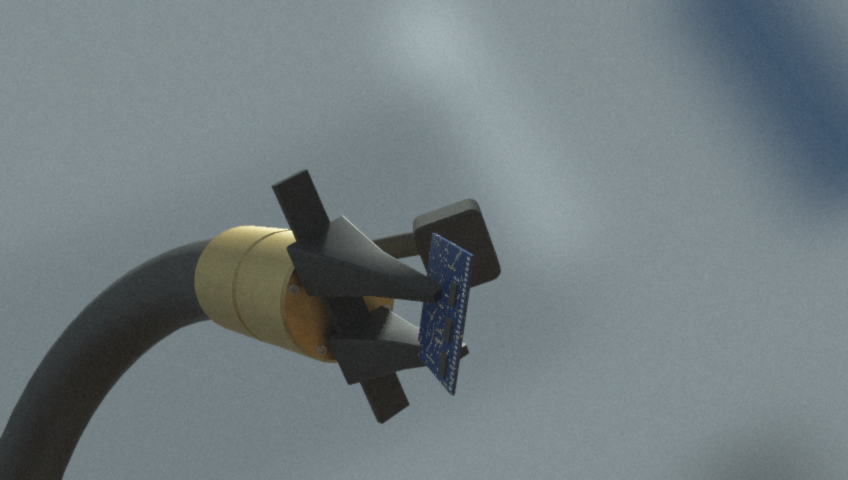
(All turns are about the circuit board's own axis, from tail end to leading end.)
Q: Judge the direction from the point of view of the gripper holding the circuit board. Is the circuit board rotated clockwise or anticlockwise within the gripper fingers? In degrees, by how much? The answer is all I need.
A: Anticlockwise, 30°
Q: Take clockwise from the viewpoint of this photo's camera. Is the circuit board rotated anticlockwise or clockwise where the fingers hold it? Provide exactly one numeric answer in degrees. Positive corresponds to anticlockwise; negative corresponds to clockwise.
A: -30
